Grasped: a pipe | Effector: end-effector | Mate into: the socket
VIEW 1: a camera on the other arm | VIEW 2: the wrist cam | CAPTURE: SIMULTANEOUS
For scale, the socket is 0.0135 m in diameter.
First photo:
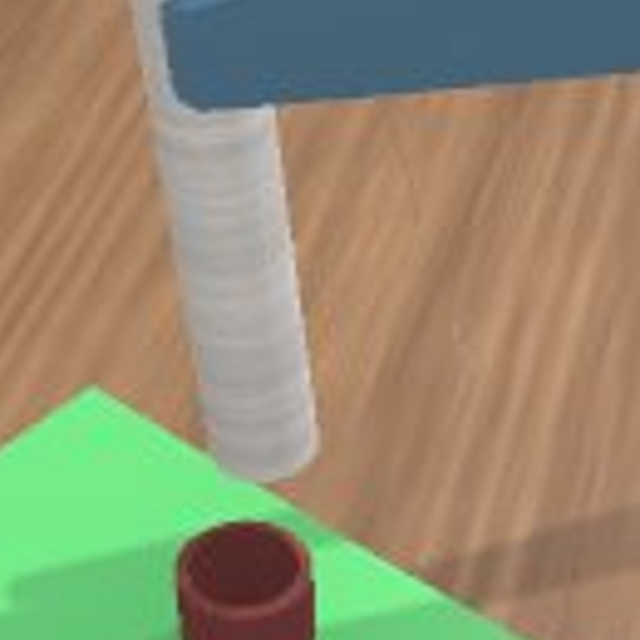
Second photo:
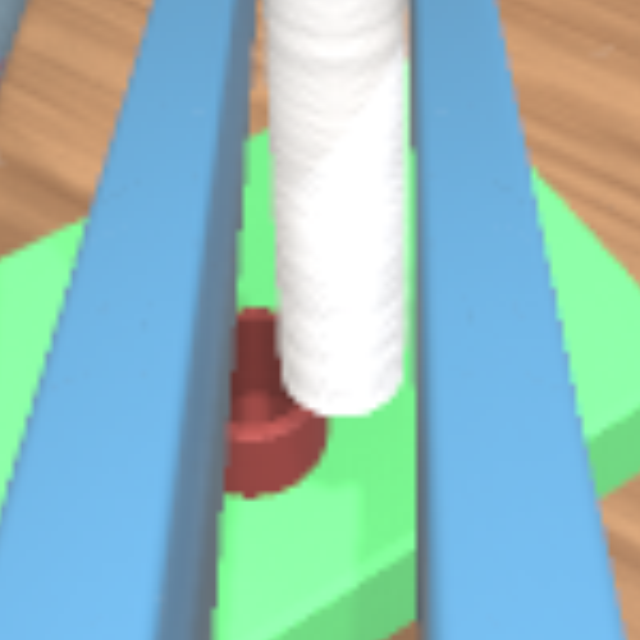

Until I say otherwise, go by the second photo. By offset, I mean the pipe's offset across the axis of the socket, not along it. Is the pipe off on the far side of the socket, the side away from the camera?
No
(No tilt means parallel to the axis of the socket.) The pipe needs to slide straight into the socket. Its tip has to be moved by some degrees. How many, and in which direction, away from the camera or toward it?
4 degrees, away from the camera.
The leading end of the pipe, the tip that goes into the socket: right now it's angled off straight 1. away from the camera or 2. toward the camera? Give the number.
2
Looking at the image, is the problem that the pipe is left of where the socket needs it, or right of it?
It's right of it.
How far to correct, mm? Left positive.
9.6 mm
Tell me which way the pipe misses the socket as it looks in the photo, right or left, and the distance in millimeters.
Right, 9.6 millimeters
